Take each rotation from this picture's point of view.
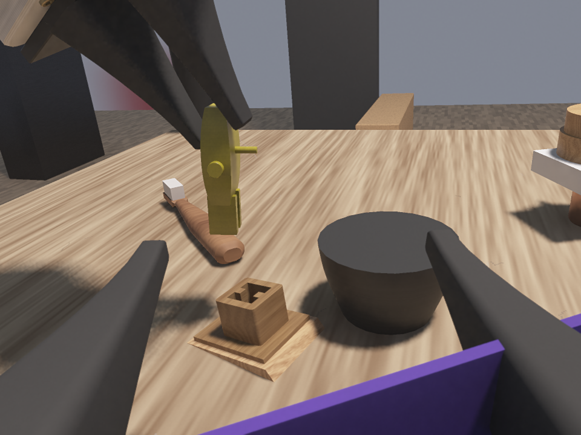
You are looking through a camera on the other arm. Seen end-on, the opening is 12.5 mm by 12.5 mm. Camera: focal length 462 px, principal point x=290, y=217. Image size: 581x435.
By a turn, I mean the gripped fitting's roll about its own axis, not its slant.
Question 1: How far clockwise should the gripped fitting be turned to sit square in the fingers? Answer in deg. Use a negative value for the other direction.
35.8
